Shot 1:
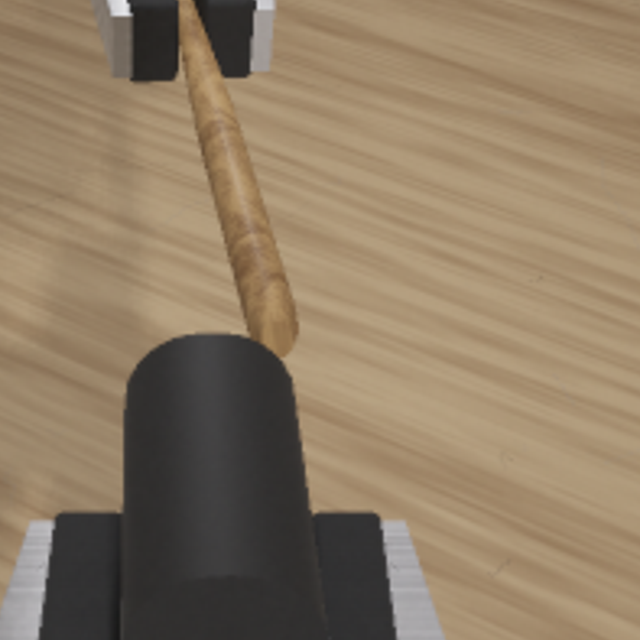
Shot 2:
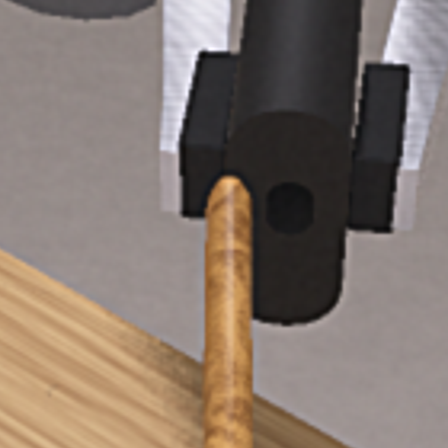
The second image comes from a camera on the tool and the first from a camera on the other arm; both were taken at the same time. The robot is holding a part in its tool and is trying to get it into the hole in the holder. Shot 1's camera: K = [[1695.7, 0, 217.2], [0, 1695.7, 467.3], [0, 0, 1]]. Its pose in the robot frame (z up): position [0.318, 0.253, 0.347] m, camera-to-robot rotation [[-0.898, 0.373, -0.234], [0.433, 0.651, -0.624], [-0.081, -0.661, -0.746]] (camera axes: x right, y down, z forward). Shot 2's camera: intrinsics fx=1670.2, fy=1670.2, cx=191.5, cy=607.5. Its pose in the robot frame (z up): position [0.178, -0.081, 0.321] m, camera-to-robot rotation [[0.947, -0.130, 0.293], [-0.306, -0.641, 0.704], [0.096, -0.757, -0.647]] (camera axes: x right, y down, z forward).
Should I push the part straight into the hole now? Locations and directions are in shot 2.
No. Tilt the part's tail end 5° left and 2° to the far side, pivoting on its leading end. Turn it 10° counterclockwise, as seen from its tail end. Move the part 9.4 mm right and 10.4 mm to the far side. Then push it straight in.
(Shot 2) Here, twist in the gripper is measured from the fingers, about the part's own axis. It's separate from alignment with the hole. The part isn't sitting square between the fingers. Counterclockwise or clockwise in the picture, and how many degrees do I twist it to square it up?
Counterclockwise, 10°
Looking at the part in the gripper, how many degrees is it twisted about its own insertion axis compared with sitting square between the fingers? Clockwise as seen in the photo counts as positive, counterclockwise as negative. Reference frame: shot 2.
10°
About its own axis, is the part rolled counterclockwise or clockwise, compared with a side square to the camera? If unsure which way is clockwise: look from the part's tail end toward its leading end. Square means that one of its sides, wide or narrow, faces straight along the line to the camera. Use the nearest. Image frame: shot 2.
clockwise
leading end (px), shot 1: (277, 339)
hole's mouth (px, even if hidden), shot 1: (205, 470)
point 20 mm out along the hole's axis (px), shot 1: (200, 378)
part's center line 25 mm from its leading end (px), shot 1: (247, 235)
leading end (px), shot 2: (228, 191)
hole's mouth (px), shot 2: (289, 209)
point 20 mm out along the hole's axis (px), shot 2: (280, 300)
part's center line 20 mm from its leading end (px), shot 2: (227, 283)
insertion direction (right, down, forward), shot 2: [0.10, -0.80, 0.59]
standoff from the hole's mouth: 10.0 mm
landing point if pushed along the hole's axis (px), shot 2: (234, 146)
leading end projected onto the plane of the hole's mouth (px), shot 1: (283, 385)
